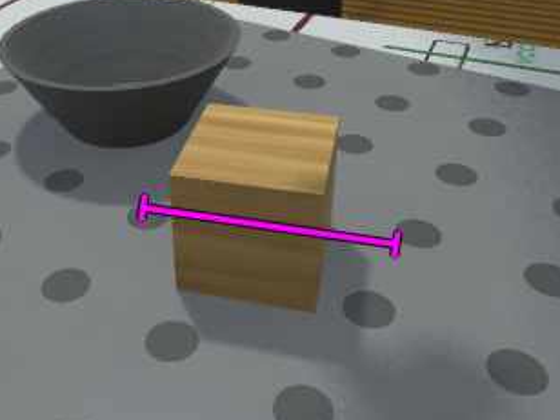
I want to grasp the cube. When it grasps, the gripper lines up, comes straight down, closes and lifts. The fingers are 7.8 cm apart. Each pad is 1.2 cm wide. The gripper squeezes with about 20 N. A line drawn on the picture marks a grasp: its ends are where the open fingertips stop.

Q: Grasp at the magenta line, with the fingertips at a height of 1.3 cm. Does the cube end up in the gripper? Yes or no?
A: Yes
